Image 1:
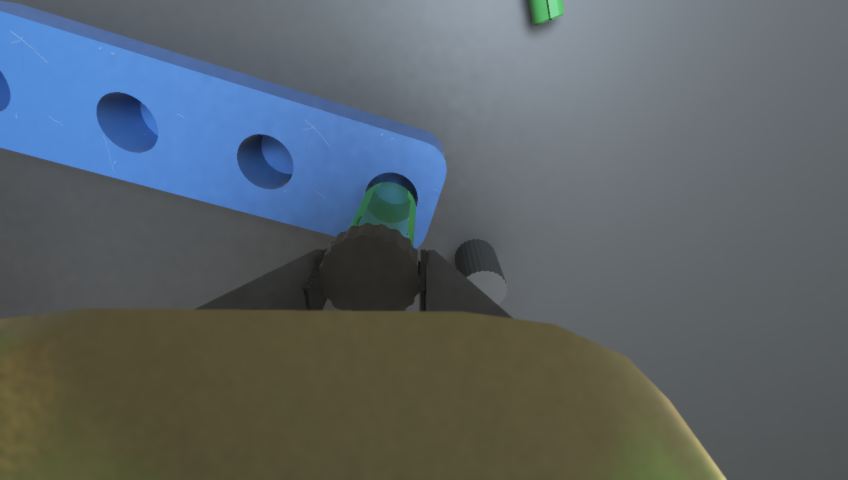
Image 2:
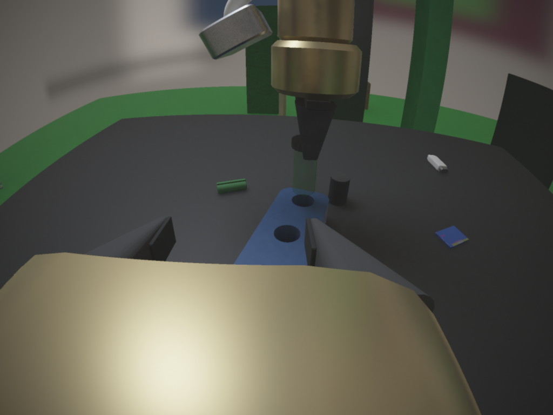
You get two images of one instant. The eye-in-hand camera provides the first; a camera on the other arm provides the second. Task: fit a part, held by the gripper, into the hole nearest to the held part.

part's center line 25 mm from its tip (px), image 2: (305, 164)
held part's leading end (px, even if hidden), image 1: (389, 207)
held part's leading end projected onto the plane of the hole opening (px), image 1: (391, 197)
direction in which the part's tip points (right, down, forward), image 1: [0.01, -0.45, 0.89]
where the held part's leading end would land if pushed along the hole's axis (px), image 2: (302, 200)
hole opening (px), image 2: (303, 200)
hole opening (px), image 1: (391, 198)
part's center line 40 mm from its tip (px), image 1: (374, 264)
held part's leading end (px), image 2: (303, 190)
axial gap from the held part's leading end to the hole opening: 10.1 mm
